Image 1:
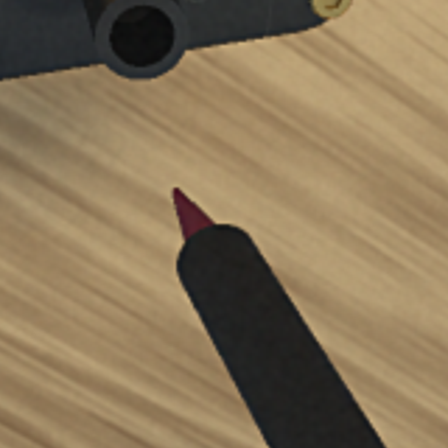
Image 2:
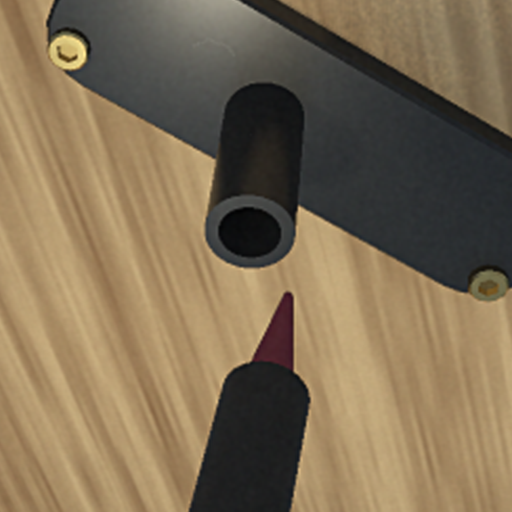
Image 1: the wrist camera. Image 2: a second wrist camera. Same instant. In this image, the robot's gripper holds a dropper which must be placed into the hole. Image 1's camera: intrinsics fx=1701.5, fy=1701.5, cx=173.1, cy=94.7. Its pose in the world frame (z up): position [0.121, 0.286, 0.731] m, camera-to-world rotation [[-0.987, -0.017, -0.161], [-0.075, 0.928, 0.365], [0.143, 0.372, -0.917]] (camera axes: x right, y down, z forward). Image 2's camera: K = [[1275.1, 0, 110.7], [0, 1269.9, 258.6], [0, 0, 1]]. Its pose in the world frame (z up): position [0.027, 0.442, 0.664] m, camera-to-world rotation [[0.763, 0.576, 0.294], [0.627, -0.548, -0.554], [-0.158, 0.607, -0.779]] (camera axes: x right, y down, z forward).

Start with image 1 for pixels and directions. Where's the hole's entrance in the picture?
(142, 36)

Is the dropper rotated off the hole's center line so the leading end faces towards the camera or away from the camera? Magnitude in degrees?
2° towards

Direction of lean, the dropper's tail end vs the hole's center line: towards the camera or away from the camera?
Away

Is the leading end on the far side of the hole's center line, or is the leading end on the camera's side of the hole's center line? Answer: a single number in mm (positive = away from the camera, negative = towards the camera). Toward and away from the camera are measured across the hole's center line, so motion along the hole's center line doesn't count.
11

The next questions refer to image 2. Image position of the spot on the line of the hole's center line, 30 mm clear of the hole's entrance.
(230, 383)

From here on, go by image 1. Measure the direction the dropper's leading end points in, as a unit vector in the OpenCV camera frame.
[-0.24, -0.37, 0.90]

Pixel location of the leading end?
(176, 192)

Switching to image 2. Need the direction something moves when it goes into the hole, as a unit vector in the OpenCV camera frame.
[0.16, -0.61, 0.78]

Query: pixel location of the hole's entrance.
(249, 232)

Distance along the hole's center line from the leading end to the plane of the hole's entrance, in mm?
24 mm

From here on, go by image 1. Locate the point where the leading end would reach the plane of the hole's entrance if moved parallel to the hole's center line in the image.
(149, 114)

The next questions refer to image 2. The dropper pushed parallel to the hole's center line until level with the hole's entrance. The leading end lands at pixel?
(297, 178)

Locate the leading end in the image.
(288, 295)

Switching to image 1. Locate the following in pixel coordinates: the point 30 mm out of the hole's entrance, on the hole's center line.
(175, 125)

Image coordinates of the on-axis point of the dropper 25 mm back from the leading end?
(233, 290)

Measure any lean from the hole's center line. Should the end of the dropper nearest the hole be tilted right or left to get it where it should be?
right

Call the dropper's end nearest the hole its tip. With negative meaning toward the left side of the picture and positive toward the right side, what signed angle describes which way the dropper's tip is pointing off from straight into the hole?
-6°

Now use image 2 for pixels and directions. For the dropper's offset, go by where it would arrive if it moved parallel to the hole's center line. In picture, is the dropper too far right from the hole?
Yes

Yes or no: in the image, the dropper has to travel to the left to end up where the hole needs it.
Yes
